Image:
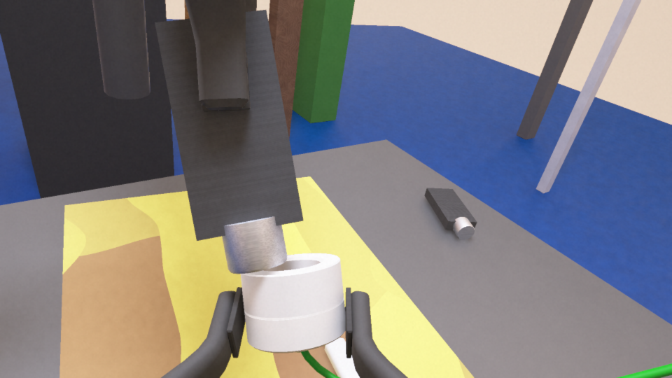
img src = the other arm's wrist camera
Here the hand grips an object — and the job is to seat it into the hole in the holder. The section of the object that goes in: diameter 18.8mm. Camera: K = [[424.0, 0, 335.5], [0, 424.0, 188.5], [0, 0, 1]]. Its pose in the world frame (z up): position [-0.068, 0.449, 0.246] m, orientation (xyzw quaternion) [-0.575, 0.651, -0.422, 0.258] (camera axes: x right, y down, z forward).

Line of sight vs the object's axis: 79 deg
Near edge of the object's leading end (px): (258, 271)
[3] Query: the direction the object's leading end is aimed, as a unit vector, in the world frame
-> [-0.51, -0.20, -0.84]
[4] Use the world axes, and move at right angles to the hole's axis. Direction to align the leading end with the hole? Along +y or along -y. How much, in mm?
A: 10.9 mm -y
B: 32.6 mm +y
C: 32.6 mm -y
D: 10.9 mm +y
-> A
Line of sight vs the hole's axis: 79 deg
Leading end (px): (258, 265)
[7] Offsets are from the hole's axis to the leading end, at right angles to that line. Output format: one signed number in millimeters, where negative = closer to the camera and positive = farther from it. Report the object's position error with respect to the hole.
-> -7.2
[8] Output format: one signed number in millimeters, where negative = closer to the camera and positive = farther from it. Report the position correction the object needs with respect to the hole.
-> 7.2
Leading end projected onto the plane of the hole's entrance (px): (259, 271)
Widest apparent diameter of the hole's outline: 61 px
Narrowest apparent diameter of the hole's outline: 11 px
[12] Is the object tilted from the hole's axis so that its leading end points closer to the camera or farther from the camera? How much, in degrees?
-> 1 deg farther
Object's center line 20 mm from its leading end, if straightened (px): (252, 202)
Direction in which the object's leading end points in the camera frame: [0.17, 0.98, 0.06]
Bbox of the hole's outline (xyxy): [260, 256, 320, 270]
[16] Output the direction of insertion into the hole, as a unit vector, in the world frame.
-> [-0.53, -0.12, -0.84]
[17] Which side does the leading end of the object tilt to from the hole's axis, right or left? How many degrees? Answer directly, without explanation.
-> 4 deg right
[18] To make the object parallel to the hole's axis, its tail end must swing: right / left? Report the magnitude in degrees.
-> 4 deg right
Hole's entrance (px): (290, 263)
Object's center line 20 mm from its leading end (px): (247, 203)
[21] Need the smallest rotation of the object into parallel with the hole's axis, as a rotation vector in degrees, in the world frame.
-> [4, 1, -2]
